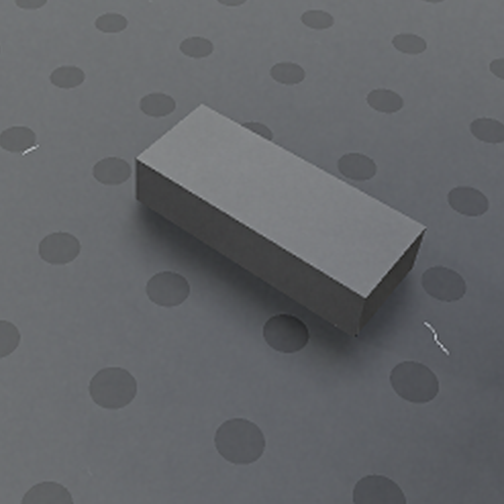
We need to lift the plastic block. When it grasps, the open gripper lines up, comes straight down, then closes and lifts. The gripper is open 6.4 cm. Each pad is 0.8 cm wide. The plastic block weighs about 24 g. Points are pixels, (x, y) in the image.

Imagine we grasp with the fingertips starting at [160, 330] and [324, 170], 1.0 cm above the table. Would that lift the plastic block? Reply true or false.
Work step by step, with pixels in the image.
Way in: clear.
The fingers overlap it by 0.5 cm from their tips.
Width at the pads: 2.6 cm
Once gripped, the pads press on it head-on.
Weight: about 24 g
Center of mass: [272, 212], 0.3 cm horizontally from the middle of where it's gripped
The pads can hold that.
Answer: true
